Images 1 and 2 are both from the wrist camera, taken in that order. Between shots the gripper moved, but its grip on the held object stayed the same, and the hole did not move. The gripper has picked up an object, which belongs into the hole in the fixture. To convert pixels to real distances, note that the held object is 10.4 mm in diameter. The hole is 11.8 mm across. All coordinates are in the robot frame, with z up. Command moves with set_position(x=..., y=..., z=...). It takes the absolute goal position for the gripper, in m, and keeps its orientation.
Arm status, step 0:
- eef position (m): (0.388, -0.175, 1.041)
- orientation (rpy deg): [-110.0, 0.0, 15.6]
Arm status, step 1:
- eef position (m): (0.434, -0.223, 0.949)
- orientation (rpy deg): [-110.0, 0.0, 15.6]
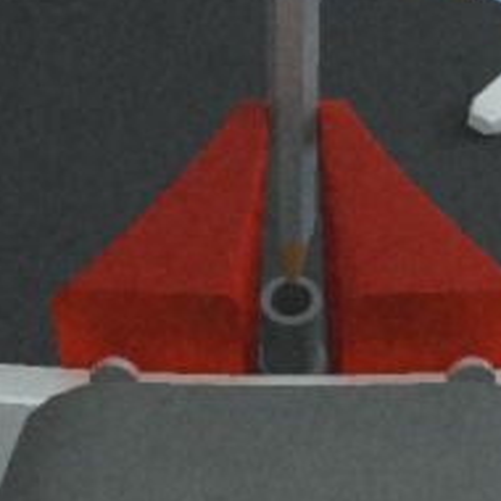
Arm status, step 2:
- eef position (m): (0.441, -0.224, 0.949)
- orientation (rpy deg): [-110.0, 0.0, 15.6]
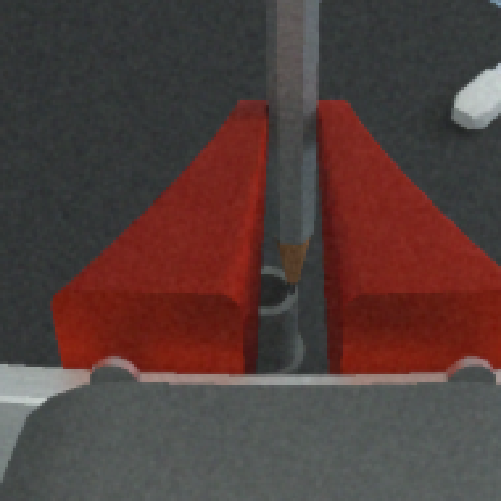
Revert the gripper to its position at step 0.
set_position(x=0.388, y=-0.175, z=1.041)
